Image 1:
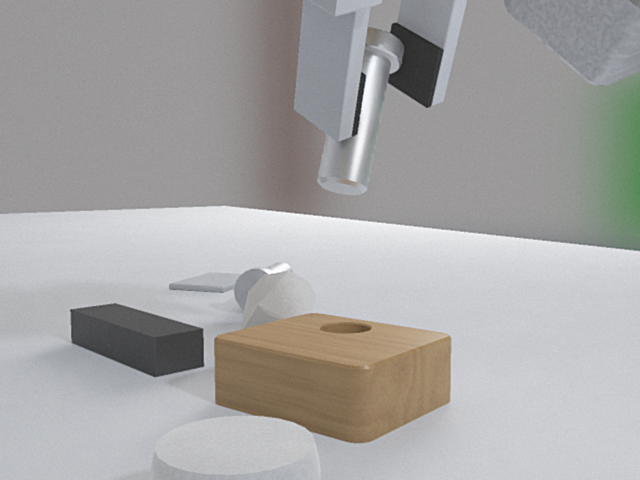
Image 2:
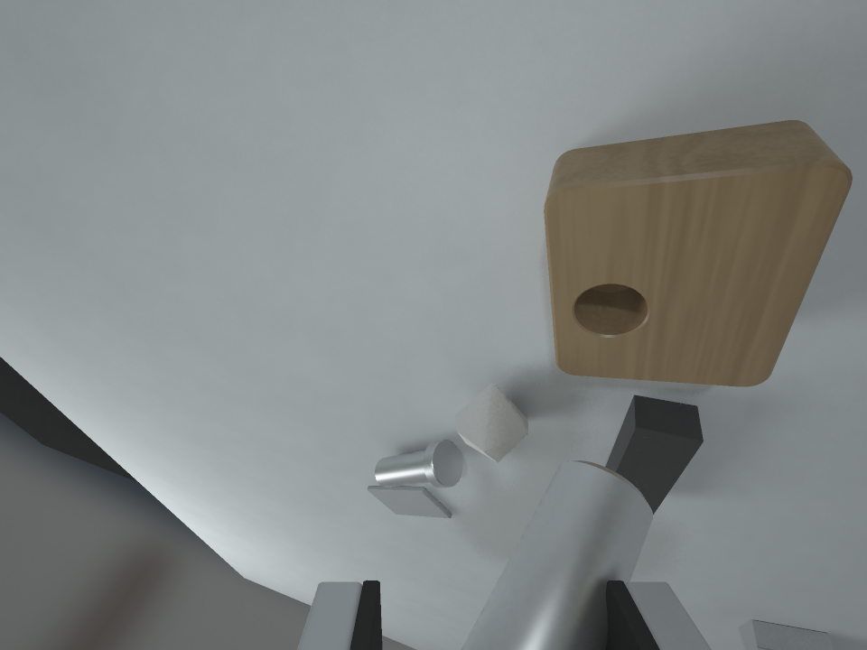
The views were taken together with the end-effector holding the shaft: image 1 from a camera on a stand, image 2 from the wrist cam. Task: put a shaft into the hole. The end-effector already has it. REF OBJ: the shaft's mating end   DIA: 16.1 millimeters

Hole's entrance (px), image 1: [345, 327]
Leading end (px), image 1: [341, 188]
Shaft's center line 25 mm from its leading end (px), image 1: [356, 114]
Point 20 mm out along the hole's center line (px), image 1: [345, 265]
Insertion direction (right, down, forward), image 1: [0.00, 1.00, 0.10]
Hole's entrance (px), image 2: [609, 312]
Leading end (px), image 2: [604, 486]
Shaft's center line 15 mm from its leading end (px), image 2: [568, 567]
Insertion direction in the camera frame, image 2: [0.30, -0.68, 0.67]
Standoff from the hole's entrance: 44.2 mm
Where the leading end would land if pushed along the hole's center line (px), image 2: [607, 317]
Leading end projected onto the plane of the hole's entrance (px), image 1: [341, 326]

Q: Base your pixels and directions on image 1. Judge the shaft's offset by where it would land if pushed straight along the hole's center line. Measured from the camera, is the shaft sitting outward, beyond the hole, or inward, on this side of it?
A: Outward

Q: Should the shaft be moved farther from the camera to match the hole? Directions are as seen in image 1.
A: No

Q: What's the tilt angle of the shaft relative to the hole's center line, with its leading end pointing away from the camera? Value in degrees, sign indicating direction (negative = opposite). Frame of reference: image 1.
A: -16.1

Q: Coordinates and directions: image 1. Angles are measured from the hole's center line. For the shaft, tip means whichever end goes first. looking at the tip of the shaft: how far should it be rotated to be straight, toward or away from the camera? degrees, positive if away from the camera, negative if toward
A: +16.1°

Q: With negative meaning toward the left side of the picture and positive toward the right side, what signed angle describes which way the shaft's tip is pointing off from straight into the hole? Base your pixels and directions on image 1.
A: -11.0°

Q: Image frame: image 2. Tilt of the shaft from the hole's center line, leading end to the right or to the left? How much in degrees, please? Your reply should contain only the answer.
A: 19.4° right

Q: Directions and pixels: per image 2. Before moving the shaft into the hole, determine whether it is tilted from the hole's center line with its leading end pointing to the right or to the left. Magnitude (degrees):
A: 19.4° right
